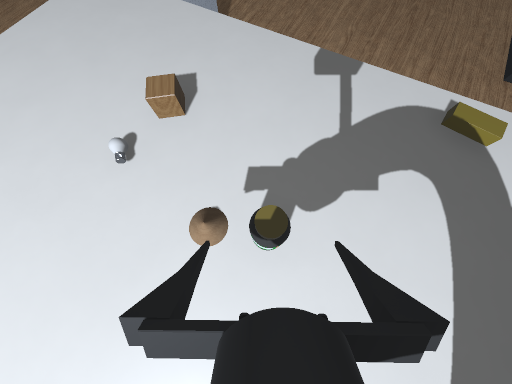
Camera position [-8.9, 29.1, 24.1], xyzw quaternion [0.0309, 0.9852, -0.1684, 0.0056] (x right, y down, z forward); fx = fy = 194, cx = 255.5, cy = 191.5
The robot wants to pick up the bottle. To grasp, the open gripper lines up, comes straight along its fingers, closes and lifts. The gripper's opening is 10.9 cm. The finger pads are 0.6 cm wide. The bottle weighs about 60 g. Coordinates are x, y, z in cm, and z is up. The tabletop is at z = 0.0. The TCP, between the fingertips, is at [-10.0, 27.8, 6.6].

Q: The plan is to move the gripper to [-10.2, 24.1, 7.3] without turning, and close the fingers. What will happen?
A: It slips out as the fingers close.

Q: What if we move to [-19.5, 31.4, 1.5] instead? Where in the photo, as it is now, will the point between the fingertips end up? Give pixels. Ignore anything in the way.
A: [361, 276]

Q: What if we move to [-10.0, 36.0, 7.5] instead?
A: [282, 364]

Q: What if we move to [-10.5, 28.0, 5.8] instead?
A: [276, 245]
